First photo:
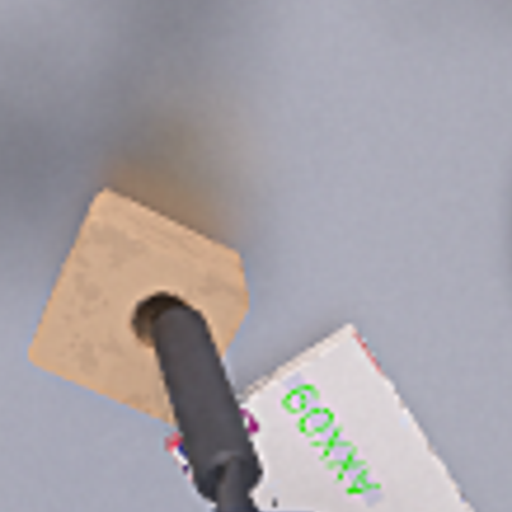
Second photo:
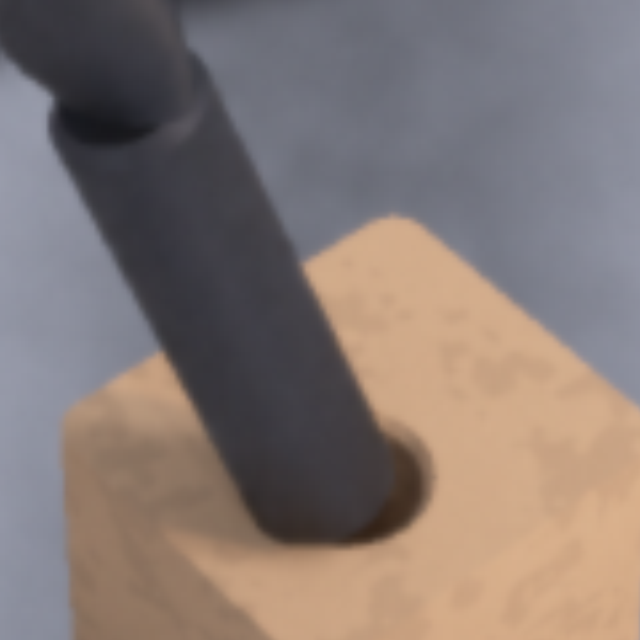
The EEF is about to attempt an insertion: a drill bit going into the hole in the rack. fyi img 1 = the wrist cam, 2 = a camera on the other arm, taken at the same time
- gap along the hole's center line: 1.4 mm
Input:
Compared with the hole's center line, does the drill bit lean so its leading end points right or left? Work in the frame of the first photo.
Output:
left
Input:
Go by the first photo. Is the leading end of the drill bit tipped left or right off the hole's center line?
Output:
left
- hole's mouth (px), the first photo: (162, 325)
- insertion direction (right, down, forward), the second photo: [-0.04, 0.77, 0.64]
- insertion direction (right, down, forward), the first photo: [-0.08, -0.39, 0.92]
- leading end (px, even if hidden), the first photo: (178, 328)
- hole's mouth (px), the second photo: (344, 476)
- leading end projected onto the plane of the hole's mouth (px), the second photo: (325, 504)
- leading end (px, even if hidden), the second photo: (325, 491)
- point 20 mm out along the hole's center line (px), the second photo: (346, 268)
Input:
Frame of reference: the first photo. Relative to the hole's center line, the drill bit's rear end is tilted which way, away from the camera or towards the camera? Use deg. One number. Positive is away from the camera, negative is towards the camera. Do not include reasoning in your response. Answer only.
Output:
13.9
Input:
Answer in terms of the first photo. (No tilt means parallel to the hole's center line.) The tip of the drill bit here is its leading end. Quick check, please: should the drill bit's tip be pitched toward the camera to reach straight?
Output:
No
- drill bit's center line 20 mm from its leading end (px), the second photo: (232, 307)
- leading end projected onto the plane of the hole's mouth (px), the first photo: (178, 325)
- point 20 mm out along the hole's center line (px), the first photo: (161, 366)
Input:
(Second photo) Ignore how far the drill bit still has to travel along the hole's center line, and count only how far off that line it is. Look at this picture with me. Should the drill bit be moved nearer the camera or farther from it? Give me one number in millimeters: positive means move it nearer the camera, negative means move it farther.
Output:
-2.4 mm
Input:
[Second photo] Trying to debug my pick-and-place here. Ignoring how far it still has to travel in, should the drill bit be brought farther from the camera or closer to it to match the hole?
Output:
Farther
